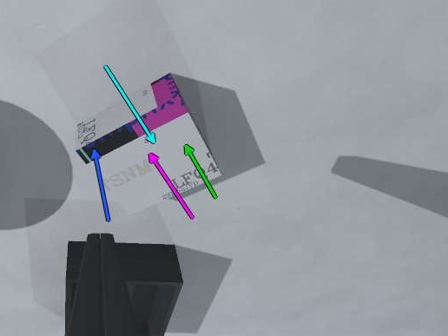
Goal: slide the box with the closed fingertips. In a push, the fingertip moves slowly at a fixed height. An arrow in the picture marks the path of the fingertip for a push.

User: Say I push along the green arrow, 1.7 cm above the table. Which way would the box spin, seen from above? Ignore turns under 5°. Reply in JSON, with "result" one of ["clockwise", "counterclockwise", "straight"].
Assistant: {"result": "counterclockwise"}
